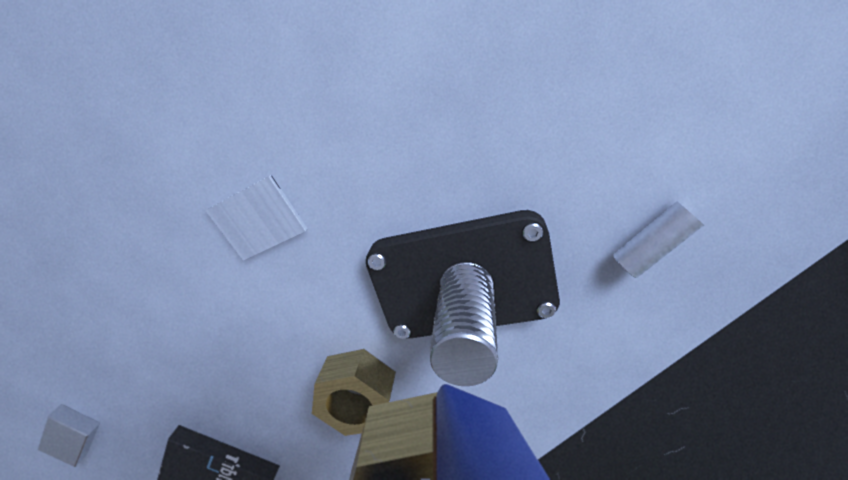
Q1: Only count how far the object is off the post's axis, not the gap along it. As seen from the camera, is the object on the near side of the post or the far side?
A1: far
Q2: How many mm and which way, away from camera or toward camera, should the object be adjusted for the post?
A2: 4 mm toward the camera.
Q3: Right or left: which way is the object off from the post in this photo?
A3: It's off to the left.
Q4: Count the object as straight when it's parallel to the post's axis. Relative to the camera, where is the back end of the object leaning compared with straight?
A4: Toward the camera
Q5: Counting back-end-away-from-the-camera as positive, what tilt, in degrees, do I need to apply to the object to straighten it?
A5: 10 degrees
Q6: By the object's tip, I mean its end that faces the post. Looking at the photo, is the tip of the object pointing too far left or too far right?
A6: It's pointing too far left.
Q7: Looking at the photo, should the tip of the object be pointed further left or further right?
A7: It should be pointed further right.
